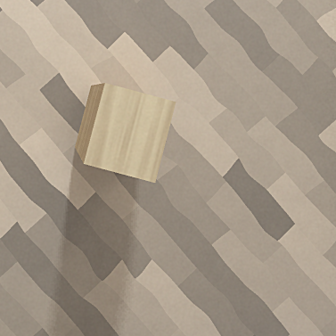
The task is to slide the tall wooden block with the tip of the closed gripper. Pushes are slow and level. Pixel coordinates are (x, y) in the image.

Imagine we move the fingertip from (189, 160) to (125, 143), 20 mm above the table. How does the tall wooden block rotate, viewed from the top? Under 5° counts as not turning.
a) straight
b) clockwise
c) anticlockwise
b
